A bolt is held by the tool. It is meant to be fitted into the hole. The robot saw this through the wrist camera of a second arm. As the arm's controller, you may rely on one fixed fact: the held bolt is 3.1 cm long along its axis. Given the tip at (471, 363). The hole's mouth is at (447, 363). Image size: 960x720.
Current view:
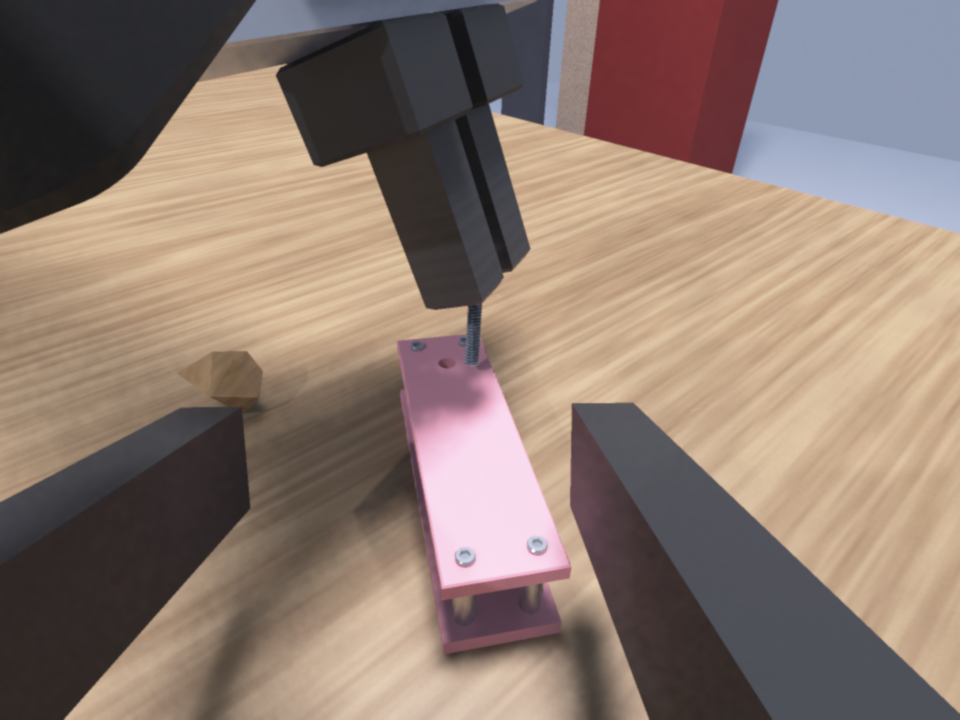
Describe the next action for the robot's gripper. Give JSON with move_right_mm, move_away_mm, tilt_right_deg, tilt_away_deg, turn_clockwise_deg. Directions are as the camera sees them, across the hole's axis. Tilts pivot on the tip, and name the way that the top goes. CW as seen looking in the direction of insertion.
{"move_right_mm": -7.0, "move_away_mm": 5.5, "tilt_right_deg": -2, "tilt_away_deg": -6, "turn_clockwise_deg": 0}
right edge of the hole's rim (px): (455, 363)
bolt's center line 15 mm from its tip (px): (474, 314)
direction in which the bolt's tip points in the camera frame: [-0.05, 0.87, 0.49]
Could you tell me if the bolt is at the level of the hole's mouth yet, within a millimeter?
no
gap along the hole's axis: 4.0 mm
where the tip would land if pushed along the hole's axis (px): (471, 374)
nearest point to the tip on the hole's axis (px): (446, 351)
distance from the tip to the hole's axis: 8.9 mm
